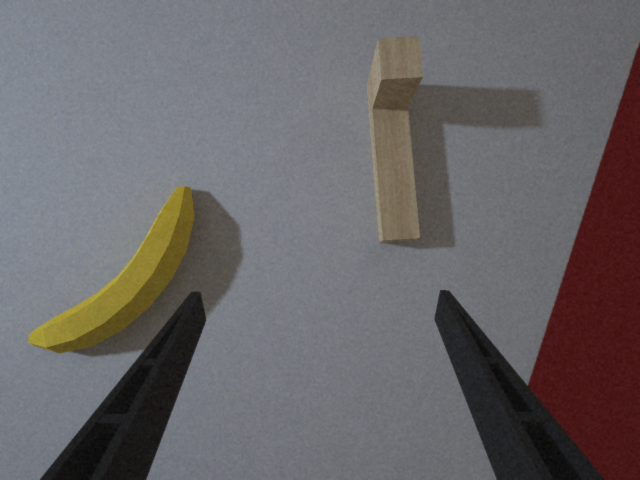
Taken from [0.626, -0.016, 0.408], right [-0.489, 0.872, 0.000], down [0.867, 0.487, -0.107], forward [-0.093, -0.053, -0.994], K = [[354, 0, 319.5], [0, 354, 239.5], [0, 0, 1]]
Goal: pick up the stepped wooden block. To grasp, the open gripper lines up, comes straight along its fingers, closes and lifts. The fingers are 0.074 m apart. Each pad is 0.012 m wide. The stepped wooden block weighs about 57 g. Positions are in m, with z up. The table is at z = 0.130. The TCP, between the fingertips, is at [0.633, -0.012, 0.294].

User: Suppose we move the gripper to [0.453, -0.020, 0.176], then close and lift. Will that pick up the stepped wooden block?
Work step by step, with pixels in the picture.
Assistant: Open fingertips: [382, 57] and [488, 57]
Their height above the table: 0.046 m
Way in: a finger hits the stepped wooden block at [385, 68].
Answer: No

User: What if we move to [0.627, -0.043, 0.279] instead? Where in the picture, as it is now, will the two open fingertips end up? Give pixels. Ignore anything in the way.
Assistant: [152, 245] and [354, 244]

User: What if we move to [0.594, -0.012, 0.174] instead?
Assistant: [293, 239] and [404, 239]

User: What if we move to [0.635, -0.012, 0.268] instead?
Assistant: [223, 303] and [413, 303]

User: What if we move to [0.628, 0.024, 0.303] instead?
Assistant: [307, 351] and [563, 350]
